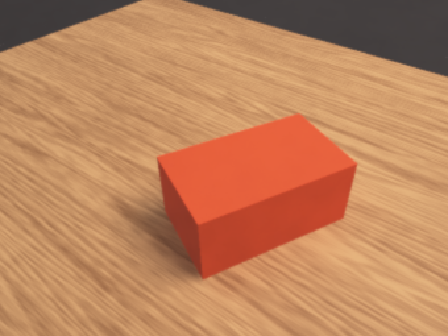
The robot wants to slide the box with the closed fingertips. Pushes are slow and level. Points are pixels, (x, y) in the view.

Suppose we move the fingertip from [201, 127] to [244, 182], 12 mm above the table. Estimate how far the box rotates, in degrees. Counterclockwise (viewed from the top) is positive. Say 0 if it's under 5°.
0
